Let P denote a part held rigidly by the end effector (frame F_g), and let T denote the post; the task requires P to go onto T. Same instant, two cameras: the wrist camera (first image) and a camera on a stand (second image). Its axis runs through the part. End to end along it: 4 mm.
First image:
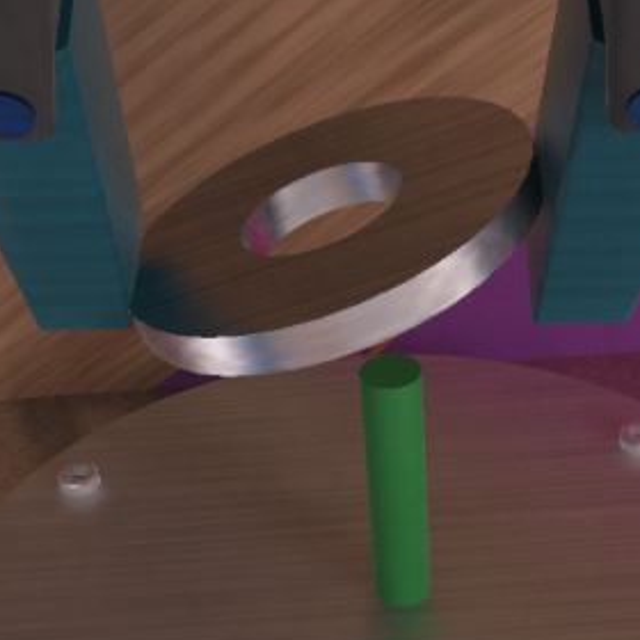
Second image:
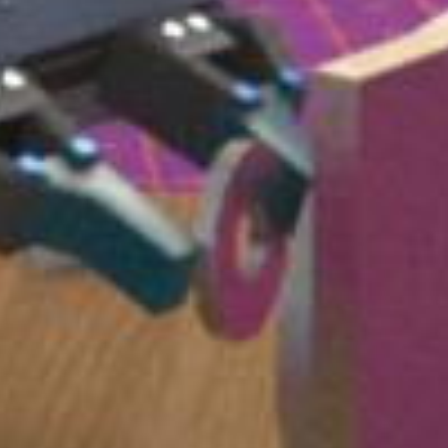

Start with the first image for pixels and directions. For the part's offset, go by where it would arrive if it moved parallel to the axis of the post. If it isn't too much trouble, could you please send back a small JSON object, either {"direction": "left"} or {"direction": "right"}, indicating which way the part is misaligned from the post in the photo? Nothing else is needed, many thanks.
{"direction": "left"}
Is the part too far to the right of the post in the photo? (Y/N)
N
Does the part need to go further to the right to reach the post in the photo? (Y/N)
Y
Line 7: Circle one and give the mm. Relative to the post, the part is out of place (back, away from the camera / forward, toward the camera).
Forward, toward the camera, 2.3 mm
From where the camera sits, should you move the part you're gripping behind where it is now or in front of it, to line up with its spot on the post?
Behind
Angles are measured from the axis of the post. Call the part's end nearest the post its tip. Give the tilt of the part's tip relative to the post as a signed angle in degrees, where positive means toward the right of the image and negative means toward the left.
+16°
